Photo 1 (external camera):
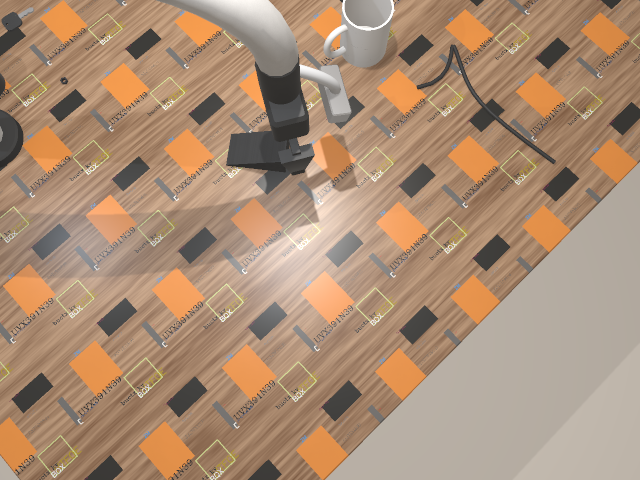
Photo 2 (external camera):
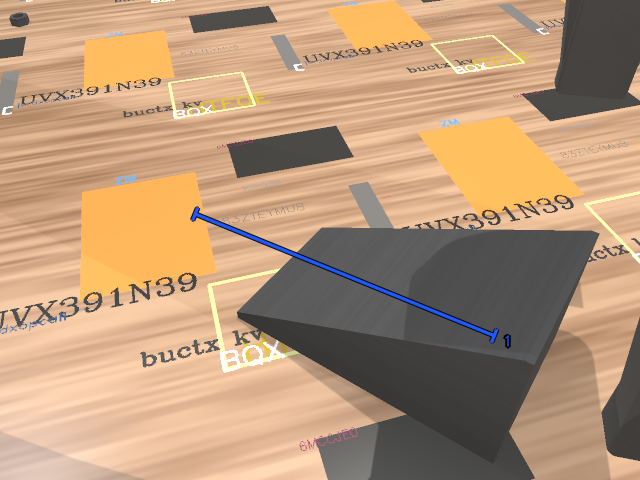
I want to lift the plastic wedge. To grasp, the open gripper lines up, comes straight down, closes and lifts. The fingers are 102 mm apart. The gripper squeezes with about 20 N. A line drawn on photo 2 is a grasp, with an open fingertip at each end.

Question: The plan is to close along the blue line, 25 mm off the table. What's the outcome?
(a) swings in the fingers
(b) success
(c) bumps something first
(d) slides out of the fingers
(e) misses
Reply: c
